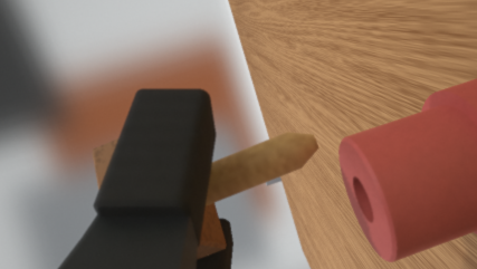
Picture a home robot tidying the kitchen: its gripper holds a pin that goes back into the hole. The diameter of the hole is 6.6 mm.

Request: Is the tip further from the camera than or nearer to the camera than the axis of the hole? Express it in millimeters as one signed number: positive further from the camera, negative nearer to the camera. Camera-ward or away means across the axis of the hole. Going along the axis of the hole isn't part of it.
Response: 7

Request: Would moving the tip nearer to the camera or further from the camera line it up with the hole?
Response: Nearer
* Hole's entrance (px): [362, 199]
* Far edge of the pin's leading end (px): [316, 141]
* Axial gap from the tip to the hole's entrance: 2 mm
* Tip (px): [316, 141]
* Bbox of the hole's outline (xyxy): [352, 176, 373, 222]

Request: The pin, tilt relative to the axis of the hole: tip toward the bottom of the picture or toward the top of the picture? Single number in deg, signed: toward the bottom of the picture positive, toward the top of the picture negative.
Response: -3

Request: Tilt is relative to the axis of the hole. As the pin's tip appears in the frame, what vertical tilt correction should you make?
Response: Tip tilted down

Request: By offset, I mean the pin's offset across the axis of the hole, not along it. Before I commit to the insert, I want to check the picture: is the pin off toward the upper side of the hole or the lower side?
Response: It's off toward the upper side in the picture.
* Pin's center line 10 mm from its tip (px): [257, 164]
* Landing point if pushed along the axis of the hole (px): [328, 137]

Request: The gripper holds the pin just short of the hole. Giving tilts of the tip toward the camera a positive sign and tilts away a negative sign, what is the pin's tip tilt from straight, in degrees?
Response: +12°

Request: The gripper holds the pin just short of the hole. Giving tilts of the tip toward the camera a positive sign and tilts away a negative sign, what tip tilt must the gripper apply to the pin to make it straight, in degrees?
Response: -12°
